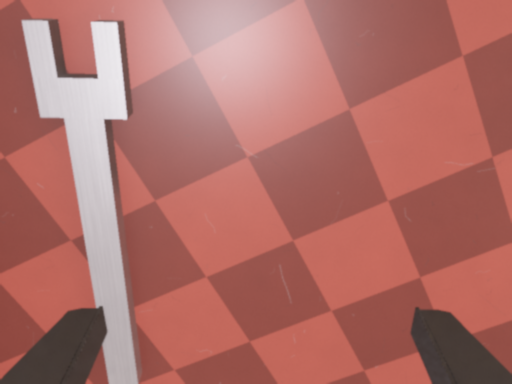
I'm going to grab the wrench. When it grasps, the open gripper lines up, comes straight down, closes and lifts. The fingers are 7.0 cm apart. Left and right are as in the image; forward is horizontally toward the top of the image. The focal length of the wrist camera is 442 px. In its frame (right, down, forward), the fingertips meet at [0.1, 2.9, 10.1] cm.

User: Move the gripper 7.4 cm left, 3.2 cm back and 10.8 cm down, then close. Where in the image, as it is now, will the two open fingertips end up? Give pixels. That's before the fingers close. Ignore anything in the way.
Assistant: [31, 215] and [177, 216]

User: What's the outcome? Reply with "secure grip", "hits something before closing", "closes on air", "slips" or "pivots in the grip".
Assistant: secure grip

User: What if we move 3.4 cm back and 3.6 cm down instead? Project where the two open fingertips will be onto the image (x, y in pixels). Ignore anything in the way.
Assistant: [154, 323] and [363, 324]

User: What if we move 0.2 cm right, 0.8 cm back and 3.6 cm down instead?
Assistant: [153, 258] and [379, 258]

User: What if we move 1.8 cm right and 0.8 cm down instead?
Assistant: [190, 296] and [477, 297]

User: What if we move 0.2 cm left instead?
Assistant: [95, 318] and [402, 320]

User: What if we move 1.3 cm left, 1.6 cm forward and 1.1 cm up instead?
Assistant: [8, 292] and [375, 293]

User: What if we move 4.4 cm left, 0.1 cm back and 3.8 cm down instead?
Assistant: [2, 235] and [230, 236]
